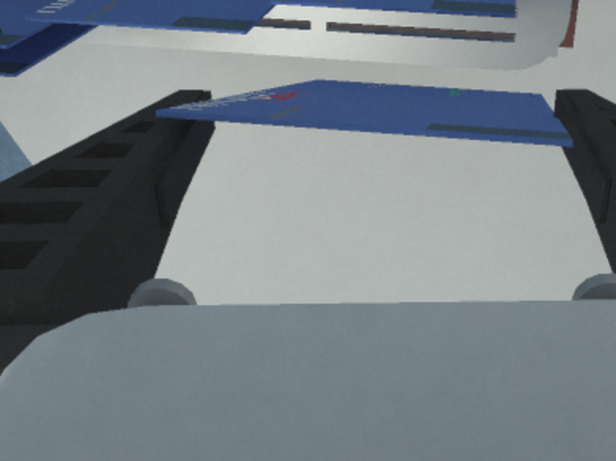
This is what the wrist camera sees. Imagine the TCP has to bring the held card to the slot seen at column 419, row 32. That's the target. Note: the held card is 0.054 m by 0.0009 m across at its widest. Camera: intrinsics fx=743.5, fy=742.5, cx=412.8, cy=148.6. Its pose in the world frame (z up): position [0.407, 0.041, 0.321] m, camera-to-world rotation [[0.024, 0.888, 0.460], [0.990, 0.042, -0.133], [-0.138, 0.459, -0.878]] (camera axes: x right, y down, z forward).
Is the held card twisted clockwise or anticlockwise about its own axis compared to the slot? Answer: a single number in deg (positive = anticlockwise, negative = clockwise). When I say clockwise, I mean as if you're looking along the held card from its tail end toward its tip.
0

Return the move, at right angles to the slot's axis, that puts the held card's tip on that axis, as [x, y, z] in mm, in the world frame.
[0.5, -7.7, 0.0]

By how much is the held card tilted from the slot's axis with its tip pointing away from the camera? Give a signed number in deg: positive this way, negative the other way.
19

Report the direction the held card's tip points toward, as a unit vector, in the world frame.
[0.33, -0.02, -0.94]

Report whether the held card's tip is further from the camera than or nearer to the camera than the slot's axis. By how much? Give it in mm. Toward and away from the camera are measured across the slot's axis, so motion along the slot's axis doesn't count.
3.1 mm nearer

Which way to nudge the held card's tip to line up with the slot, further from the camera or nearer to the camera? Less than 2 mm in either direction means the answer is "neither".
Further

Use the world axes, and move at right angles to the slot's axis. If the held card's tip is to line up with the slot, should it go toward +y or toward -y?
-y

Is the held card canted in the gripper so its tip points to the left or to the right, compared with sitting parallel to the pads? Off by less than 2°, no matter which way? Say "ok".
Right
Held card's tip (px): [427, 88]
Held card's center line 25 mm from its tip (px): [415, 95]
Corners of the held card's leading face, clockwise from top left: [323, 79], [535, 93], [534, 97], [323, 83]
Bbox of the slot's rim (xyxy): [329, 23, 511, 40]
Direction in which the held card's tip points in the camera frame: [0.12, -0.14, 0.98]
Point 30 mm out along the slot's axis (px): [404, 69]
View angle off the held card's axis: 7°
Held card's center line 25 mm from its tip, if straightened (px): [413, 134]
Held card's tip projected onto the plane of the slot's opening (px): [445, 31]
